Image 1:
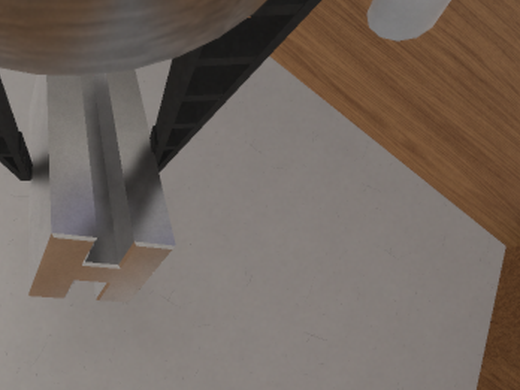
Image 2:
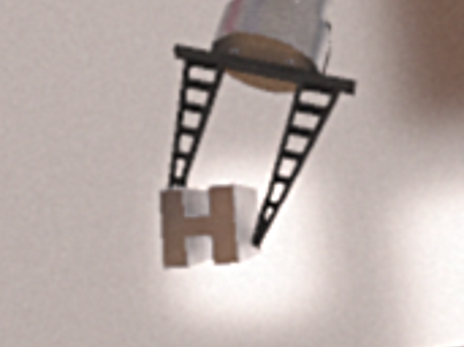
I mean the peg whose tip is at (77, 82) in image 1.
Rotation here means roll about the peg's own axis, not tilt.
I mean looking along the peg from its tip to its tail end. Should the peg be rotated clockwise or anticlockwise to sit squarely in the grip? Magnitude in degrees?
Clockwise, 18°
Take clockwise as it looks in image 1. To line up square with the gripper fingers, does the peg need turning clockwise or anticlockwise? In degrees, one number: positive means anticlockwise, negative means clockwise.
18
